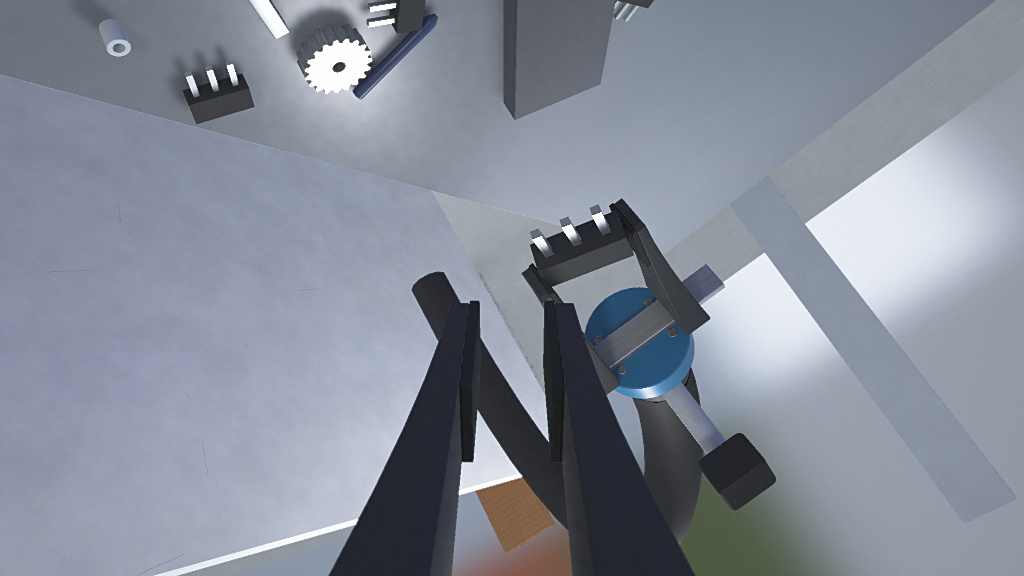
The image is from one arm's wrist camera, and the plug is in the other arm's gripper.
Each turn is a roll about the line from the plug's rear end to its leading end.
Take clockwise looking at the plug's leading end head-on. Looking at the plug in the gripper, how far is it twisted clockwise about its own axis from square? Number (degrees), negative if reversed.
17

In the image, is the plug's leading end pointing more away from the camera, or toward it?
Toward
